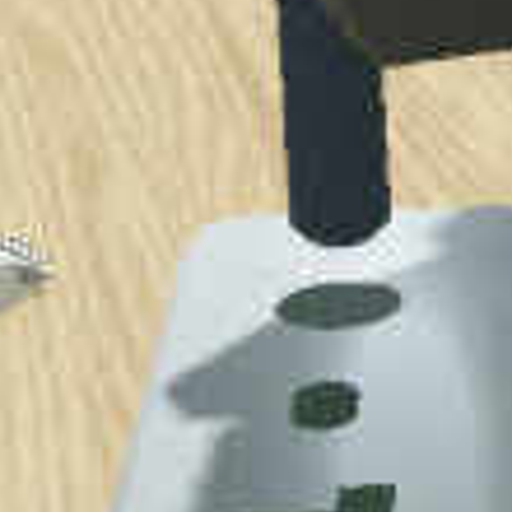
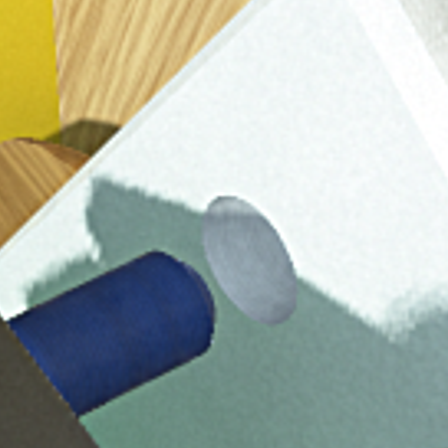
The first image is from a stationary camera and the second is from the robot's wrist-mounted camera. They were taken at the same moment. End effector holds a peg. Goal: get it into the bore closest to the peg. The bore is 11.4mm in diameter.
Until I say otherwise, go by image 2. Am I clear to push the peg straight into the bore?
Yes. It's lined up and straight, so guide it straight in.
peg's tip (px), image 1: [341, 236]
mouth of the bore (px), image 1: [339, 304]
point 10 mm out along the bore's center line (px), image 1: [332, 197]
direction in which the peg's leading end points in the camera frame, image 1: [0.05, 0.98, 0.17]
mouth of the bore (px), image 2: [247, 260]
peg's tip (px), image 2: [191, 295]
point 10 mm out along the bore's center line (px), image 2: [143, 311]
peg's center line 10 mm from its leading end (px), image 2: [83, 348]
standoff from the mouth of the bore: 6.2 mm
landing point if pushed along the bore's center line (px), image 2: [254, 264]
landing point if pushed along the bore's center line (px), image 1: [345, 301]
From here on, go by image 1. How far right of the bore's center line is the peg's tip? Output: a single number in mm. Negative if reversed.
0.6
